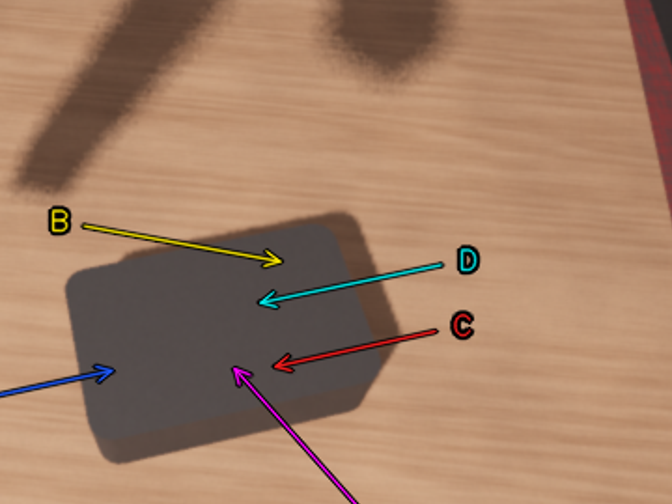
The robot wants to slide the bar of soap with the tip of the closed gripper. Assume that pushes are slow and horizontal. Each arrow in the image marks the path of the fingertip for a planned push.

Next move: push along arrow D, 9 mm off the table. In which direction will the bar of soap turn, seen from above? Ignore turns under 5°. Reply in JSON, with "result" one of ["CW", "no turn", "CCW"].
{"result": "CCW"}
